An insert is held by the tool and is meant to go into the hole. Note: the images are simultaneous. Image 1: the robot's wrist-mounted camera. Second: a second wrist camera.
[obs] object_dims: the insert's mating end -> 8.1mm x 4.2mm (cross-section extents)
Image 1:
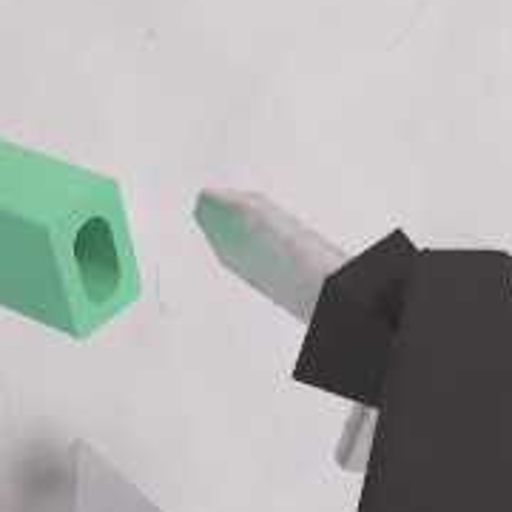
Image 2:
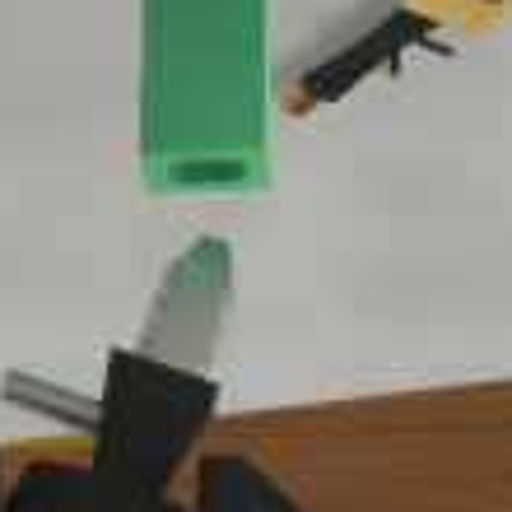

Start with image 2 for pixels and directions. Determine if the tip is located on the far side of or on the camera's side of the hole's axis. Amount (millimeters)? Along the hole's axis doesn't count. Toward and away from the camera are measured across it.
far side, 11.0 mm
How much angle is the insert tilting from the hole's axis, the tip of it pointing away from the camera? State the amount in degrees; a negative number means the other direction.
-0.5
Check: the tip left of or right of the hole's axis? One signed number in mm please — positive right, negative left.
1.2
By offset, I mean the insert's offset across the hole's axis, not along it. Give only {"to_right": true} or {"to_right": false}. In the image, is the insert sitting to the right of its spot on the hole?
{"to_right": true}
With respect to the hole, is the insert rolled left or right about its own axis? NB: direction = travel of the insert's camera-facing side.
right
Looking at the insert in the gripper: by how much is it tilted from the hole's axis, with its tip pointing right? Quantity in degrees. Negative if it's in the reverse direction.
18.9
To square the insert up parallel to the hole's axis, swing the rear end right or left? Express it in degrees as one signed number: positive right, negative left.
18.9
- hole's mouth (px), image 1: x=97, y=260
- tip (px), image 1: x=201, y=202
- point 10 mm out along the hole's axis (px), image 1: x=184, y=295
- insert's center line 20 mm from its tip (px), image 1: x=378, y=326
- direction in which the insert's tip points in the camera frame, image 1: [-0.77, -0.57, 0.27]
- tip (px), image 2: x=216, y=242
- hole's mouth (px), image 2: x=205, y=171
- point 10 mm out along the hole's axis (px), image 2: x=204, y=265
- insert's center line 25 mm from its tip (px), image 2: x=134, y=458
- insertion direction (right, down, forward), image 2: [0.03, -0.96, 0.28]
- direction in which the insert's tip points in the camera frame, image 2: [0.35, -0.91, 0.24]
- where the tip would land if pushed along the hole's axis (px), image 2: x=216, y=221
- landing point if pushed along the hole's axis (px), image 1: x=181, y=195
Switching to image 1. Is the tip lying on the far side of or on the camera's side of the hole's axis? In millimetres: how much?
far side, 7.7 mm
